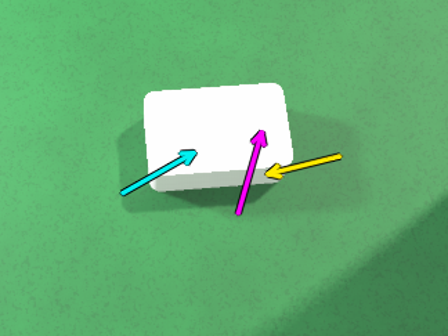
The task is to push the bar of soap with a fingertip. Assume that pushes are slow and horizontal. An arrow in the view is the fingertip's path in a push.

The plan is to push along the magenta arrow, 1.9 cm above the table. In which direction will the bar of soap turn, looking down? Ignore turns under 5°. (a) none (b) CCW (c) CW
b
